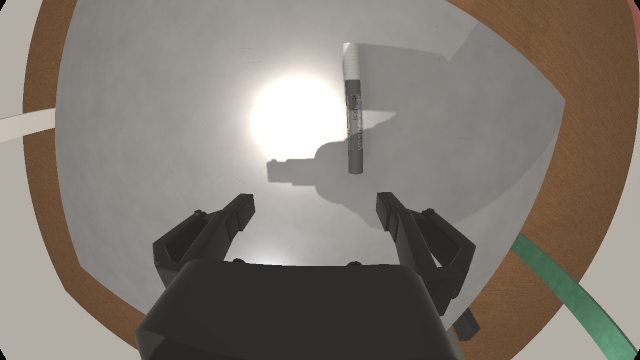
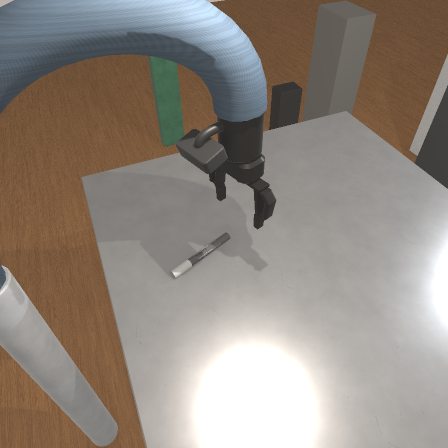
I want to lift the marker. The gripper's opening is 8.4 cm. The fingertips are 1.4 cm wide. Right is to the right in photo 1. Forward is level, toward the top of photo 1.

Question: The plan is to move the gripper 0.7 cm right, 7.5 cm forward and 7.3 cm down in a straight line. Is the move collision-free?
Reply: Yes
